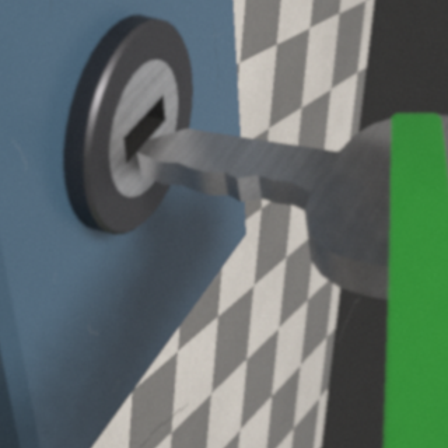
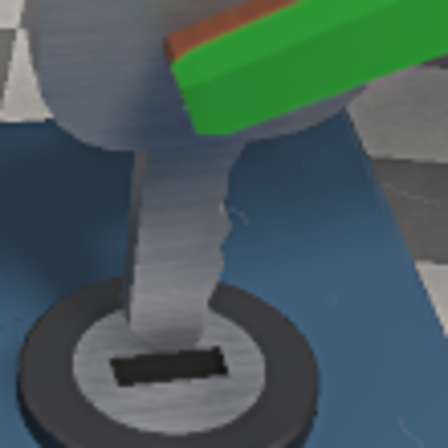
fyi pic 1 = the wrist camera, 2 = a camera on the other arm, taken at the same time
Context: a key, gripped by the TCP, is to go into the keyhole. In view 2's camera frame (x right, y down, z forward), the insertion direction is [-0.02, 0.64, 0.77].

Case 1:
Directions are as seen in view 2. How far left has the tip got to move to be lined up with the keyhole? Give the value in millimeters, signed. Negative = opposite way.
0.1
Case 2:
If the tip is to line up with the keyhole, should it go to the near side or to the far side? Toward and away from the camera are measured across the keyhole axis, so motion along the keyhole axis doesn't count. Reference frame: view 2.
near side
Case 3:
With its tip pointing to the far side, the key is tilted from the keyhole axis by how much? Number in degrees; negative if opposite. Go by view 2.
5
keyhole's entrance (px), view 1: (144, 128)
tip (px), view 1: (145, 157)
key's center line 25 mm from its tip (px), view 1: (381, 195)
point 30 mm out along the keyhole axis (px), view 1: (433, 195)
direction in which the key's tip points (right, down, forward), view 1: [-0.93, -0.15, 0.33]
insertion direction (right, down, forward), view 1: [-0.93, -0.22, 0.28]
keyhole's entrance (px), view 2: (169, 367)
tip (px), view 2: (173, 337)
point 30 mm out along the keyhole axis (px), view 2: (204, 4)
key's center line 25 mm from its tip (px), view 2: (209, 62)
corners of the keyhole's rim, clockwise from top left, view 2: (108, 358), (219, 346), (230, 376), (117, 388)
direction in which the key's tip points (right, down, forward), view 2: [-0.04, 0.57, 0.82]
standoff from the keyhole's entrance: 0.3 mm
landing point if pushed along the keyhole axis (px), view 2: (173, 340)
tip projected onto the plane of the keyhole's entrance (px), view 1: (142, 156)
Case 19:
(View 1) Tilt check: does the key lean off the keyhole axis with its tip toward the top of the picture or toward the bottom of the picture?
down
